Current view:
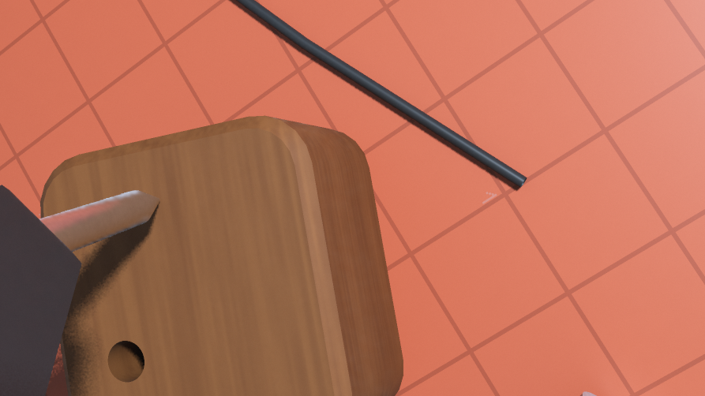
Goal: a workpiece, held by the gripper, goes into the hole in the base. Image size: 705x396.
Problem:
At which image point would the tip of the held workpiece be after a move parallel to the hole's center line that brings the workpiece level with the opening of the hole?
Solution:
(158, 200)
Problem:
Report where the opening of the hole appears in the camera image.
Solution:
(126, 361)
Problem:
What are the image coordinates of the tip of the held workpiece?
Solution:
(157, 200)
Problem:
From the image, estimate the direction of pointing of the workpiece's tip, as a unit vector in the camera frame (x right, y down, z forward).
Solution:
[0.18, -0.13, 0.97]
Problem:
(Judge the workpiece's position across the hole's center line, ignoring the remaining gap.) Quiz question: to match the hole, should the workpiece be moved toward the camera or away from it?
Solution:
Away from it
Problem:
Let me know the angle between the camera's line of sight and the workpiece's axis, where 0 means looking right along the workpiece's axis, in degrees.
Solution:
25
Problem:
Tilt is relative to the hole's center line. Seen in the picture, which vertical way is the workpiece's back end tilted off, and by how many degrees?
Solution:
Down, 9°
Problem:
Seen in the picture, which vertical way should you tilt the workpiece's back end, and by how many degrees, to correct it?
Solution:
Up, 9°
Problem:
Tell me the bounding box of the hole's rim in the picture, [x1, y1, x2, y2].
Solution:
[107, 340, 144, 382]
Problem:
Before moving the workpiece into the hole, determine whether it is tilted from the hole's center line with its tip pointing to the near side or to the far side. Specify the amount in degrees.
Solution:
4 degrees to the far side
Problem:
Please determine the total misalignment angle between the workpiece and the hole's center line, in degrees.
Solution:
10
